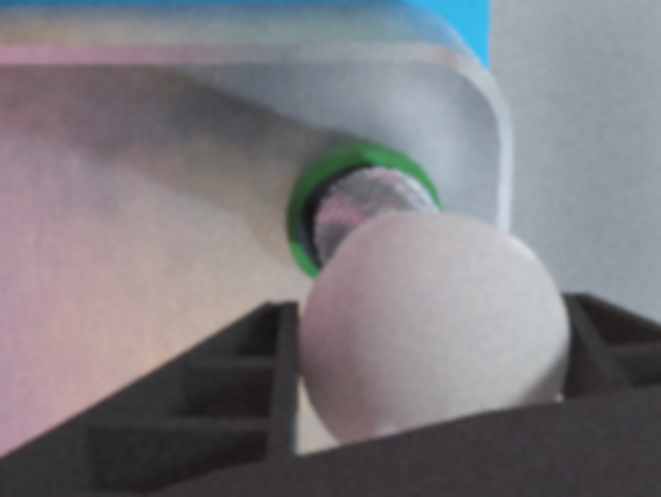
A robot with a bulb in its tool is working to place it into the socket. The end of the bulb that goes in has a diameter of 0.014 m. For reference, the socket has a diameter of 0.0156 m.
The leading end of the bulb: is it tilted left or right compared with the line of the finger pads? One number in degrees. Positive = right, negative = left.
-7

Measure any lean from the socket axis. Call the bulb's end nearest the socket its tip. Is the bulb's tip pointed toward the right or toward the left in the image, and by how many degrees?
Toward the left, 6°

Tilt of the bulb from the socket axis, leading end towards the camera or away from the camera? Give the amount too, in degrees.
Towards, 1 degree

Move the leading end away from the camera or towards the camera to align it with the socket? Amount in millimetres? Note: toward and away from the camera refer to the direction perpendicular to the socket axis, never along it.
Away, 1.4 mm

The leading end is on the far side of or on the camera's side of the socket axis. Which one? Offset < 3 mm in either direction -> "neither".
neither

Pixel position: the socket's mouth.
(364, 226)

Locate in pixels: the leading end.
(374, 223)

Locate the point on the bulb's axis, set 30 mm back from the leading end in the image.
(435, 350)

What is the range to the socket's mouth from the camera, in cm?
12.0 cm

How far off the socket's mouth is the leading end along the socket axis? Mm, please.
3.2 mm

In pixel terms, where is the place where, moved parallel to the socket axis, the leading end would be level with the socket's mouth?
(372, 213)
